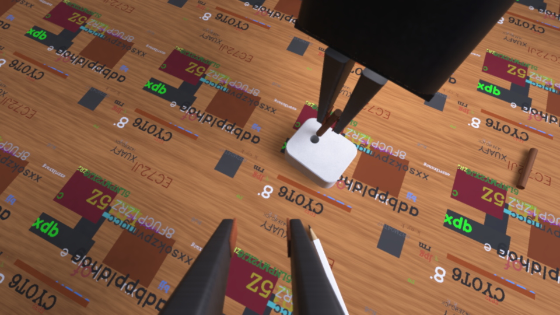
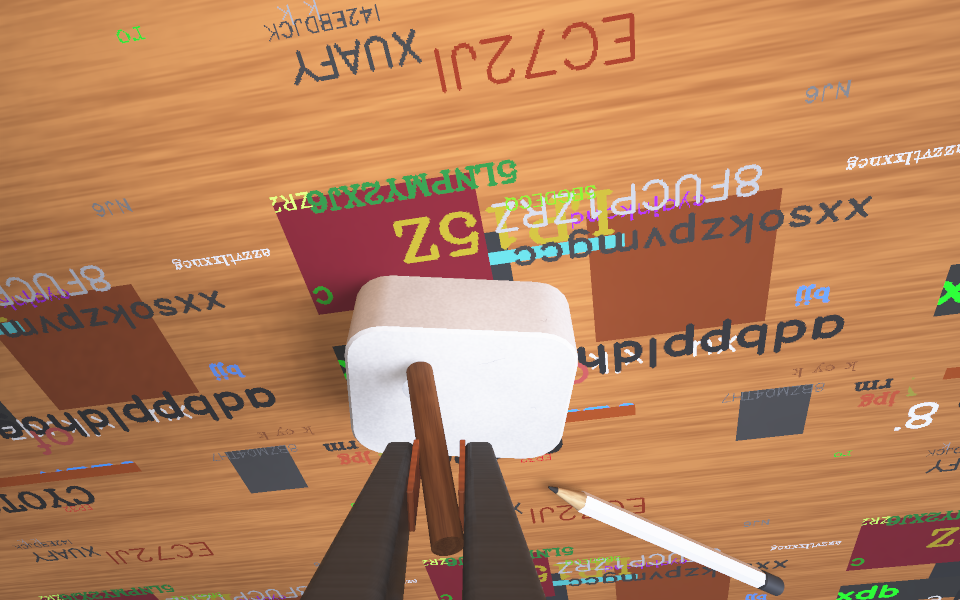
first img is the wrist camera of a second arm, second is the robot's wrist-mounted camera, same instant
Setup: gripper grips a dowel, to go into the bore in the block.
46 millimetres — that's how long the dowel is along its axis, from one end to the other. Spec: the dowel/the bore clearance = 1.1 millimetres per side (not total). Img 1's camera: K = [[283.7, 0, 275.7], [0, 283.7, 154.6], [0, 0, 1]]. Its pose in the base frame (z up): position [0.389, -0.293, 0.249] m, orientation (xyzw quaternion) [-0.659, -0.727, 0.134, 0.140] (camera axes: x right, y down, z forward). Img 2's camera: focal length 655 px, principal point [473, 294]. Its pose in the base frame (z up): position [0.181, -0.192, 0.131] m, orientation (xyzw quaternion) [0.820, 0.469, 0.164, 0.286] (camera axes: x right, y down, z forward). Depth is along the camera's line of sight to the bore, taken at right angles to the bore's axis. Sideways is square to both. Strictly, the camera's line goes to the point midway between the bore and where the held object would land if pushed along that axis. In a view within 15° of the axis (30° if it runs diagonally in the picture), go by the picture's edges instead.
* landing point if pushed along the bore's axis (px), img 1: [319, 133]

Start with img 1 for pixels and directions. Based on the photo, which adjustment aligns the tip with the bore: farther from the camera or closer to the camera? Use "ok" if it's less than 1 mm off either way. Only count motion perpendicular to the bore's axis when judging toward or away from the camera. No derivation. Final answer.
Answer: closer
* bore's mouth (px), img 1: [314, 139]

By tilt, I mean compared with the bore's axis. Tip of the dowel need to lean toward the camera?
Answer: Yes

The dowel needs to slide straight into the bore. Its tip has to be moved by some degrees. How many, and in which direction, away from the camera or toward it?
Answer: 2.8 degrees, toward the camera.
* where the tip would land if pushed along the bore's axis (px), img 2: [419, 368]
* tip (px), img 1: [319, 133]
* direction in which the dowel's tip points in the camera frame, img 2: [-0.18, -0.61, 0.77]
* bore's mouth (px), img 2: [419, 389]
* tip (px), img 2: [419, 371]
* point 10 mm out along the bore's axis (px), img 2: [416, 421]

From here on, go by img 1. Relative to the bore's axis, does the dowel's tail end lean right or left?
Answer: right
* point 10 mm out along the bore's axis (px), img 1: [316, 134]
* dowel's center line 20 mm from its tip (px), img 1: [326, 125]

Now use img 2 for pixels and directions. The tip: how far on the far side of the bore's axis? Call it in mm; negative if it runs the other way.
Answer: -7.0

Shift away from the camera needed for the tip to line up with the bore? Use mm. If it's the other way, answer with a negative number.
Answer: +7.0
